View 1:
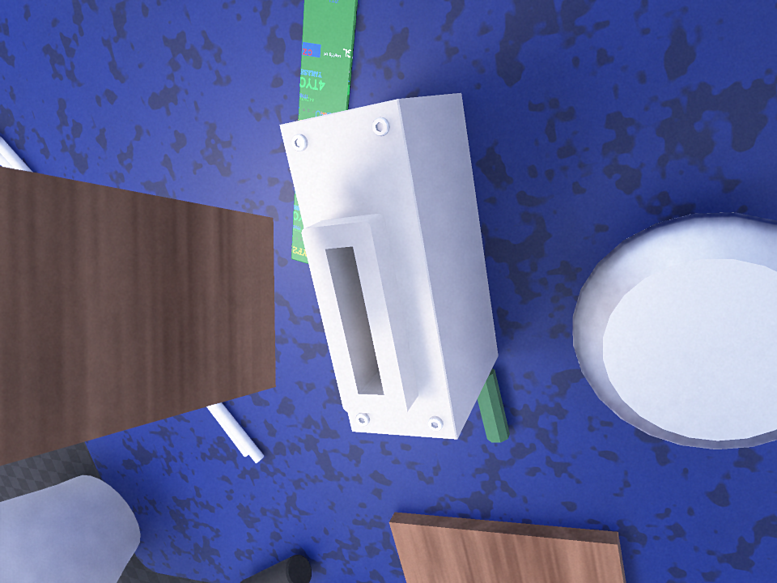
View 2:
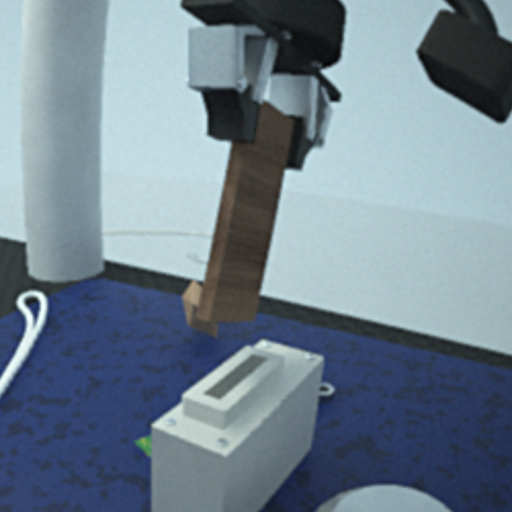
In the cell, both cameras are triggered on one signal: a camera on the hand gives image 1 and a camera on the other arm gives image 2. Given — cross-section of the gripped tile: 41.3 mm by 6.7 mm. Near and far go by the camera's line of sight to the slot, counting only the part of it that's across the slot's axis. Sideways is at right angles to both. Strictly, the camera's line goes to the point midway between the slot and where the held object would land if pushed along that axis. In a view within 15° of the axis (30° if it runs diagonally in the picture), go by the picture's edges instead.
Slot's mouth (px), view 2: (237, 375)
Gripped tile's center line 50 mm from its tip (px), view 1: (74, 311)
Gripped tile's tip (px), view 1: (263, 302)
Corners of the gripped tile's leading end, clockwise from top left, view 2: (195, 318), (241, 318), (254, 322), (208, 322)
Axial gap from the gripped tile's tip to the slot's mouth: 17.1 mm

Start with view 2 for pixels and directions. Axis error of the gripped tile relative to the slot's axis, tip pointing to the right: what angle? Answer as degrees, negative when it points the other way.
-10

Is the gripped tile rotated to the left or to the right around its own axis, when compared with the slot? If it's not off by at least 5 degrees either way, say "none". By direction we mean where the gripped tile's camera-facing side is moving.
none

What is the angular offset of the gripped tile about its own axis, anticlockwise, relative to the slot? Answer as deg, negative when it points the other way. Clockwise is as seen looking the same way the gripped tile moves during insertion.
-2
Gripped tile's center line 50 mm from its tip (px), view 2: (250, 209)
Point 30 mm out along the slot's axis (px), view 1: (296, 377)

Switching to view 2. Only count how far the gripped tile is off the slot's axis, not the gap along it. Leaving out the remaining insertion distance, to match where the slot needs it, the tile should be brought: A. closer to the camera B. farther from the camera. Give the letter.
A

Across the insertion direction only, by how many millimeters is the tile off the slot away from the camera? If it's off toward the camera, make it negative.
+18.6 mm
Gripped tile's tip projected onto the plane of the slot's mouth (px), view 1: (300, 280)
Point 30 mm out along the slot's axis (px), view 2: (241, 310)
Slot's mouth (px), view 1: (355, 324)
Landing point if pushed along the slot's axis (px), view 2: (225, 354)
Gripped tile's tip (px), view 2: (226, 320)

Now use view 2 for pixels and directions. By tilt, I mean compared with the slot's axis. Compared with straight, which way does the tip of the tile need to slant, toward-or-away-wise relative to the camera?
Away from the camera

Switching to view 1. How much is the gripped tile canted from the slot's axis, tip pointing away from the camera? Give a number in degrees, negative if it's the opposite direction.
11

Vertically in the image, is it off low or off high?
High

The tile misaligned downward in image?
No
